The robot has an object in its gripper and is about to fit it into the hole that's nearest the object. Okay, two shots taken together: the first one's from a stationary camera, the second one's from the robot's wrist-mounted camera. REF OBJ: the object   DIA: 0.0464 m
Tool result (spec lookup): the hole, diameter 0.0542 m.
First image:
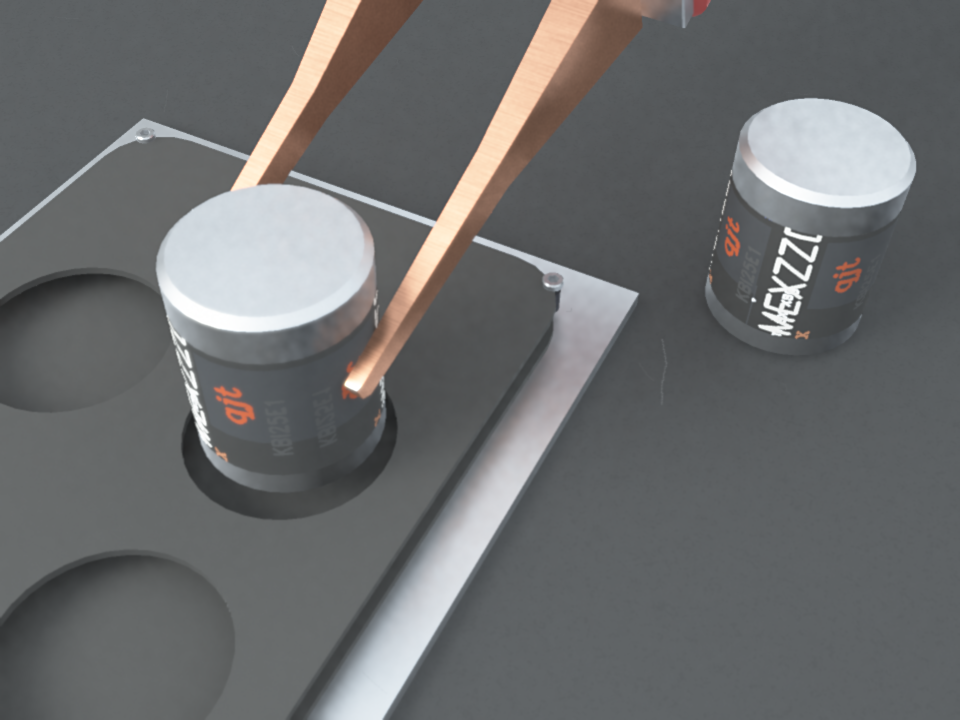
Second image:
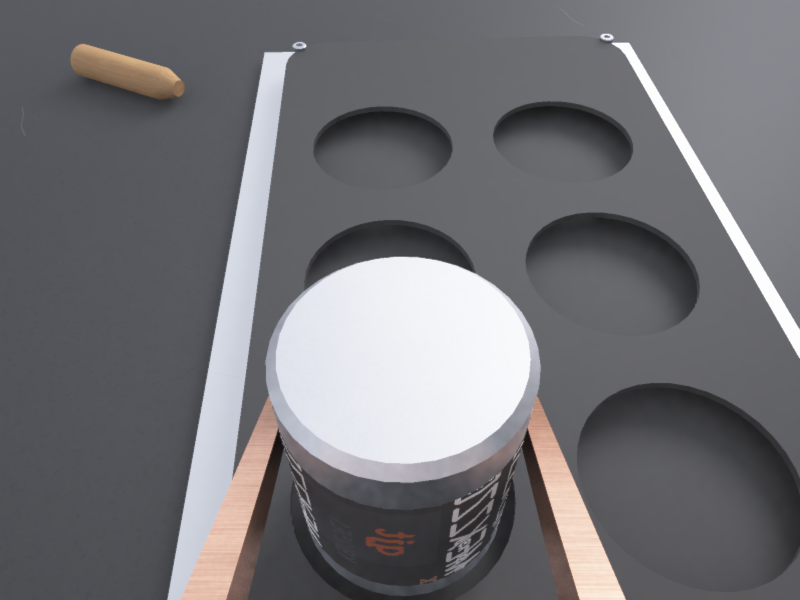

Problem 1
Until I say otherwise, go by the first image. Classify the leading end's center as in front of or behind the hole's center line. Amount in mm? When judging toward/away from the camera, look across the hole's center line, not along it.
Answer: Behind, 1 mm

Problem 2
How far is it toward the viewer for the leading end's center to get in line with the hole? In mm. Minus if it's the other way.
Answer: 1
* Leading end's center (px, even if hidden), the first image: (293, 422)
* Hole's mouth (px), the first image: (290, 430)
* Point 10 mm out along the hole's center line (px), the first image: (285, 405)
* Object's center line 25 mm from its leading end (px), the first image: (282, 354)
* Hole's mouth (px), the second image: (402, 490)
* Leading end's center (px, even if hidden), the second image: (402, 495)
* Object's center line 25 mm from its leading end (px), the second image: (402, 444)
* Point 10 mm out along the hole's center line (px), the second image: (402, 471)
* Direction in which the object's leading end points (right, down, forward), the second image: [0.00, 0.66, 0.75]
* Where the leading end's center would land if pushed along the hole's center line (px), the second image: (402, 497)
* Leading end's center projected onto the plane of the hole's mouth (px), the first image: (294, 425)
